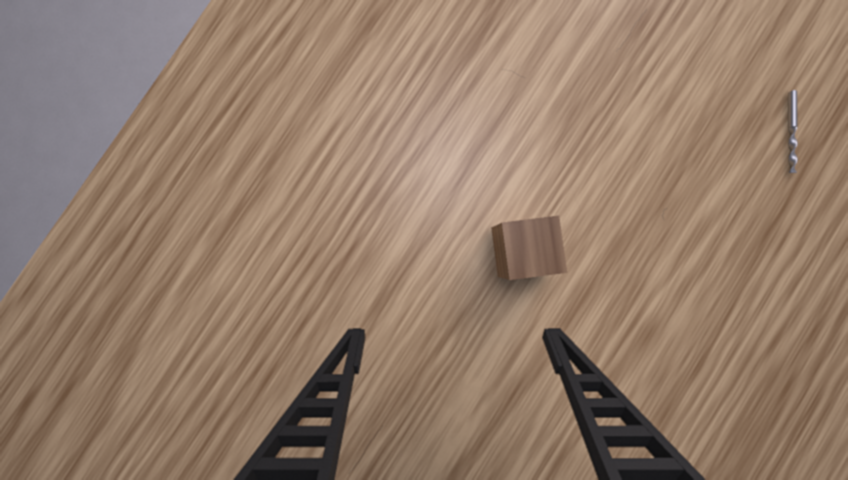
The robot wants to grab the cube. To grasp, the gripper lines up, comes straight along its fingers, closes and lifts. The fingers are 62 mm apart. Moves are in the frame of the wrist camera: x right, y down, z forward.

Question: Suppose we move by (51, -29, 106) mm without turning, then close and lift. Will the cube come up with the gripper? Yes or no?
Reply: Yes
